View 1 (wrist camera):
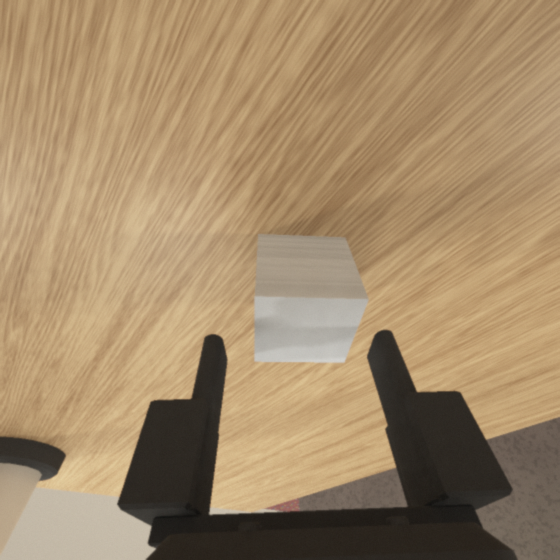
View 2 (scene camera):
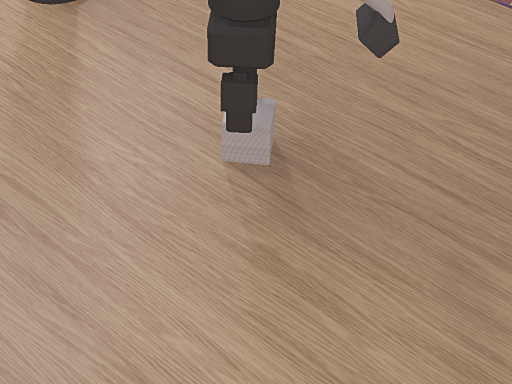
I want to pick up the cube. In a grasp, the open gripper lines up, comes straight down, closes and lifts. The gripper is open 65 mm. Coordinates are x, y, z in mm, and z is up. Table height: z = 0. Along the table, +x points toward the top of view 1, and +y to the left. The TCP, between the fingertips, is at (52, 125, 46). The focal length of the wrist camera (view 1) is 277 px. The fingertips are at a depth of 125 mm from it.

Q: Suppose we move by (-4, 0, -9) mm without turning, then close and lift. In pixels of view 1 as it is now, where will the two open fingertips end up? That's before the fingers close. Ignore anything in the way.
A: (229, 336) and (363, 333)

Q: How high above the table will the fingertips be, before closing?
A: 36 mm

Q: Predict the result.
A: It's held firmly, and lifts cleanly.
